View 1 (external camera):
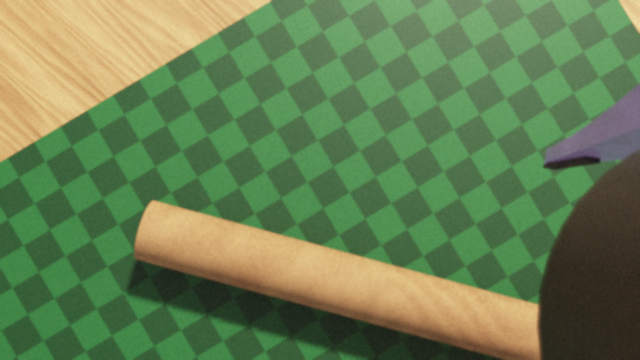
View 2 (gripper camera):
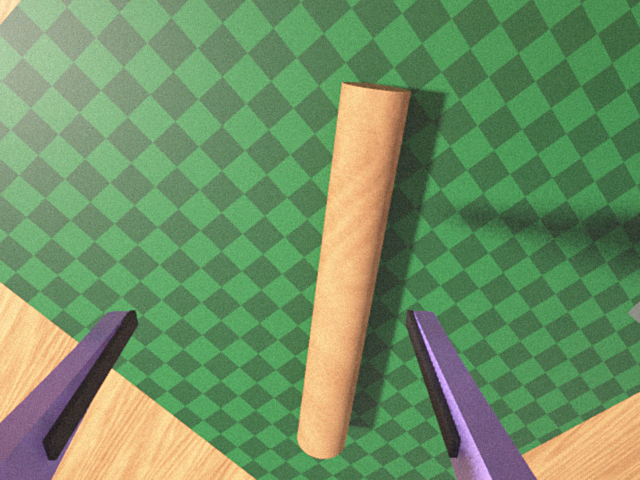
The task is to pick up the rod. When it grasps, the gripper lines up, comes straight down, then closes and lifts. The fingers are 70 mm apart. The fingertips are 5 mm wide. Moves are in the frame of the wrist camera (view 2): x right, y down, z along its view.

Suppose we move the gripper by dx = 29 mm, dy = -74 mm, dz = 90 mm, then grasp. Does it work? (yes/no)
yes
